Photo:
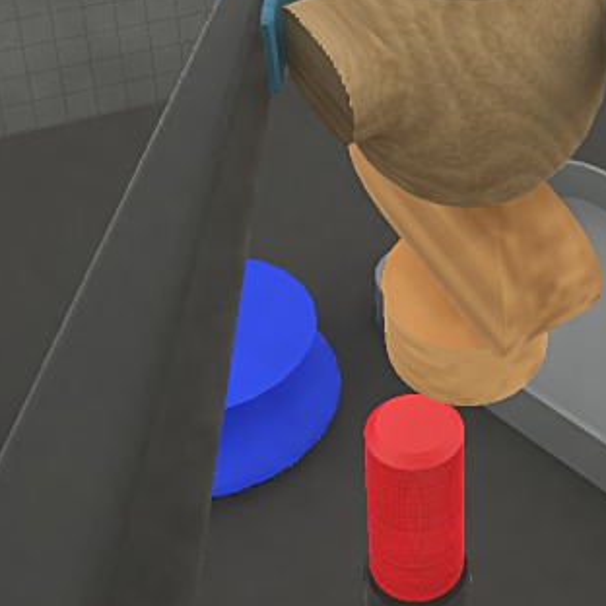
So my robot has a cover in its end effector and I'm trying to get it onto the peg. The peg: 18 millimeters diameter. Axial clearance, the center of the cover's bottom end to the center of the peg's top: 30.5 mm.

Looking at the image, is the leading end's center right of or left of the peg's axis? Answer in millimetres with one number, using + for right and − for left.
8.9
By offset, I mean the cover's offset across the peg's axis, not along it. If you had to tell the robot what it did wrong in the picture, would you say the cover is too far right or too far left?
I'd say it's too far right.
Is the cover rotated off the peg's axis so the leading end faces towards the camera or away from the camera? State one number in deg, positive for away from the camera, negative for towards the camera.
13
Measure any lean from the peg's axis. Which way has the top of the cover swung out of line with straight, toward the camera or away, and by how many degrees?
Toward the camera, 13°
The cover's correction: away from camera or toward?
Away from the camera.
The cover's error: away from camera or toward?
Toward the camera.
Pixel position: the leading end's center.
[466, 335]
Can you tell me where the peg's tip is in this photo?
[414, 422]
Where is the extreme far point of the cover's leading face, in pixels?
[464, 271]
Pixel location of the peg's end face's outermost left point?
[375, 423]
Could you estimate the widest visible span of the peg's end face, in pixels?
78
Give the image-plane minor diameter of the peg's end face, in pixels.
58
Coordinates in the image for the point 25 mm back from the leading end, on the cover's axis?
[466, 230]
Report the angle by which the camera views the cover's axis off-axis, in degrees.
36
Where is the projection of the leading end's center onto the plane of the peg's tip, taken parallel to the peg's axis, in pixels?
[465, 476]
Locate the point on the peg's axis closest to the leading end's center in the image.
[411, 286]
